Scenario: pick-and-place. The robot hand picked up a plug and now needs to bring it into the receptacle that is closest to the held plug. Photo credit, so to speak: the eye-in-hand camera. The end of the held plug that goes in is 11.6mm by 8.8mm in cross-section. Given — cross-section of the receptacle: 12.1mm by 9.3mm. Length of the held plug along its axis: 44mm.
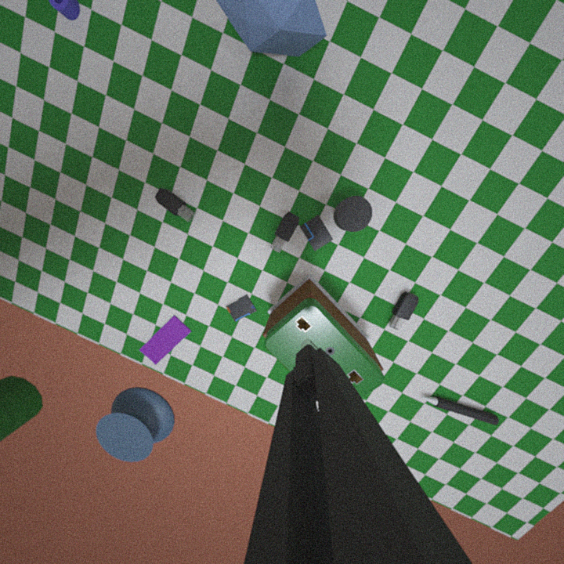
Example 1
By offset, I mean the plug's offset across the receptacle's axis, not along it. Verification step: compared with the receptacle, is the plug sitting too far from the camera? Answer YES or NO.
NO

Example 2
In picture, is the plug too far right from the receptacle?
Yes

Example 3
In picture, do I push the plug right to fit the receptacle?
No

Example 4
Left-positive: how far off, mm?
-4.5 mm
